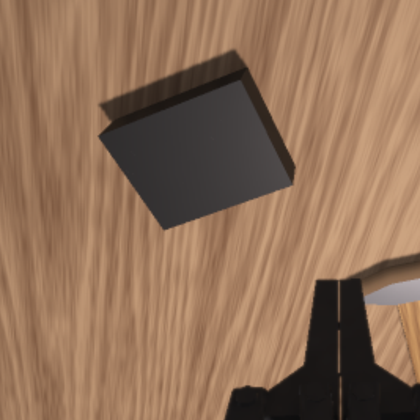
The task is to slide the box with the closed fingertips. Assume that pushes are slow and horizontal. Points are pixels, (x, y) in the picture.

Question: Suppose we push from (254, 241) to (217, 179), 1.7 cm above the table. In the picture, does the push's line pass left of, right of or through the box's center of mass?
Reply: Through it

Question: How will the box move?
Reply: It slides along with almost no turn.
